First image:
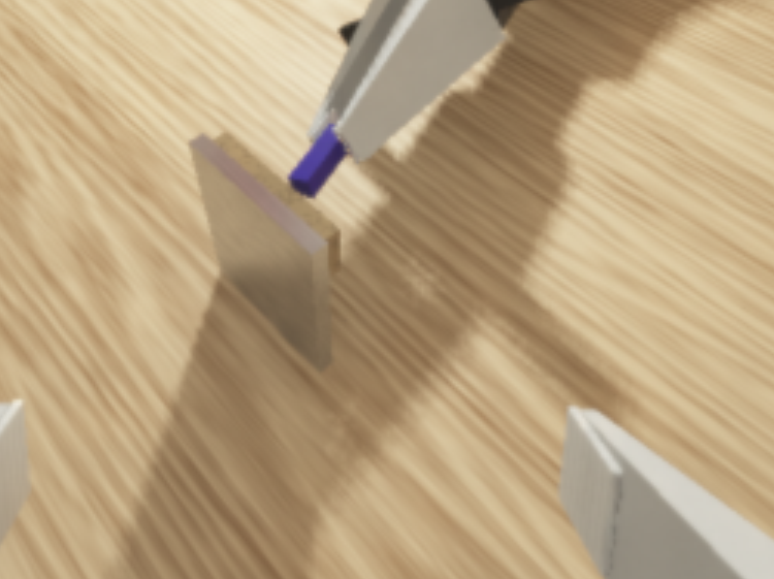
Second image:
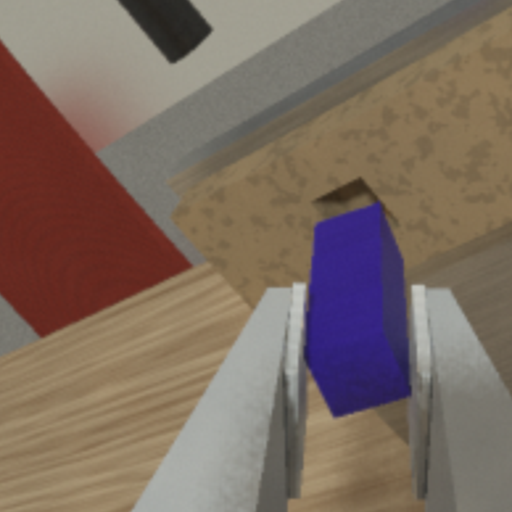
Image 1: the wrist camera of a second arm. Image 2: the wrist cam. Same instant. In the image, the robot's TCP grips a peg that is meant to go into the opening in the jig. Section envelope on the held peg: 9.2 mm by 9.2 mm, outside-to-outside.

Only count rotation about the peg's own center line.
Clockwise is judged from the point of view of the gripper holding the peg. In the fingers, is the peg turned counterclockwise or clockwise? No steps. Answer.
Counterclockwise

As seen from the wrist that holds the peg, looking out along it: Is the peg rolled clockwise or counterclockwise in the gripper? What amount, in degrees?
Counterclockwise, 21°

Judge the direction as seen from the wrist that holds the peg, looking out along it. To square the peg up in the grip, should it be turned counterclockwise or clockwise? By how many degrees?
Clockwise, 21°
